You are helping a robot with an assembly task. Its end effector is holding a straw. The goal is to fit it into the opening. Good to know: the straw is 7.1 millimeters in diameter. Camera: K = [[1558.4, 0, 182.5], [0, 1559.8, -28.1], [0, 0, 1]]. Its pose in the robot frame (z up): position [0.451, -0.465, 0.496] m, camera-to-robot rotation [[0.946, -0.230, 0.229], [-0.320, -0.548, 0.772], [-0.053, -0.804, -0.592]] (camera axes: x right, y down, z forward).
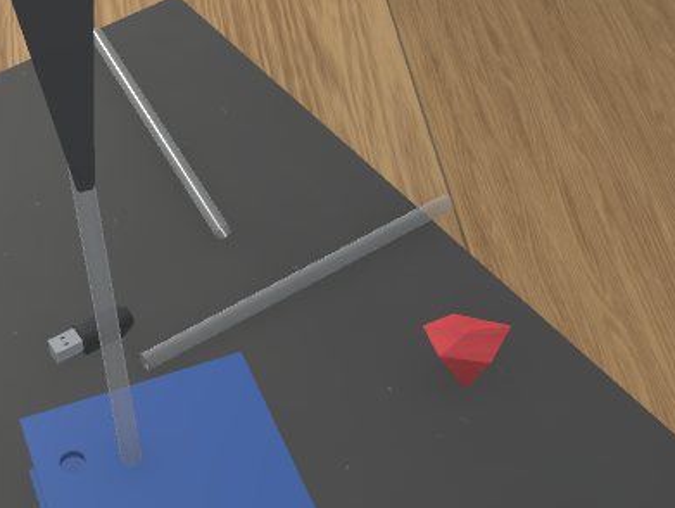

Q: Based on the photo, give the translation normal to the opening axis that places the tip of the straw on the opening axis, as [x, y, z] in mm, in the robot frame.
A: [-19.9, 6.3, 0.0]

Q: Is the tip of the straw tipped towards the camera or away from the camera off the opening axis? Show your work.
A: Tip at (131, 458)
50 mm back along its center line: (113, 358)
If it were straight, that would be at (120, 365)
The difference has a component of 8.2 px away from the camera
At about 2.36 px/mm, that's 8.2 / 2.36 = 3.5 mm
Its upper end leans asin(3.5 / 50) = 4° that way, so its tip points towards the camera
Answer: towards

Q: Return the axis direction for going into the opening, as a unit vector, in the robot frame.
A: [0.00, 0.00, -1.00]

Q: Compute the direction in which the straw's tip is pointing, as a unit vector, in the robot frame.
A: [0.03, -0.08, -1.00]

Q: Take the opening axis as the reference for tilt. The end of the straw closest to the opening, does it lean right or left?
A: It leans right.

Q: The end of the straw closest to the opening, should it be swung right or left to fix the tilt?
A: It should be swung left.

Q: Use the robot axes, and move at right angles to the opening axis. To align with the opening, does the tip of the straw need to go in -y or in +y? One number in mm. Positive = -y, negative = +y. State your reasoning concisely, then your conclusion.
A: Move right ≈ -20.7 mm, along [0.99, -0.17, 0.00]
Move away from the camera ≈ 2.8 mm, along [0.17, 0.99, 0.00]
y: -20.7 × -0.17 + 2.8 × 0.99 = 6.3 mm
Answer: -6.3

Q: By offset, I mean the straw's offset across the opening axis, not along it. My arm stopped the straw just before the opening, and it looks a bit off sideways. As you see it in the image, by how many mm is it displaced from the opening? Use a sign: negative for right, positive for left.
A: -20.7 mm

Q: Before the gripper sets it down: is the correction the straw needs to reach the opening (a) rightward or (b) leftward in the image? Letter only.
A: b

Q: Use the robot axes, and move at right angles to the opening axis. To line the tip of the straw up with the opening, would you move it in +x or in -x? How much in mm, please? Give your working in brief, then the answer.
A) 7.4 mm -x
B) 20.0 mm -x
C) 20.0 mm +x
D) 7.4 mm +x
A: Move right ≈ -20.7 mm, along [0.99, -0.17, 0.00]
Move away from the camera ≈ 2.8 mm, along [0.17, 0.99, 0.00]
x: -20.7 × 0.99 + 2.8 × 0.17 = -20.0 mm
Answer: B
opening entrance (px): (72, 461)
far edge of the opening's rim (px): (71, 451)
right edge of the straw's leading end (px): (141, 456)
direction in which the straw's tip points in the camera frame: [0.10, 0.84, 0.54]
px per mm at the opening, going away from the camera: 2.4
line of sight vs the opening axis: 37 deg

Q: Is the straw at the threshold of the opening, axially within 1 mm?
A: yes
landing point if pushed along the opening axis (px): (131, 459)
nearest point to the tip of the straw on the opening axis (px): (72, 461)
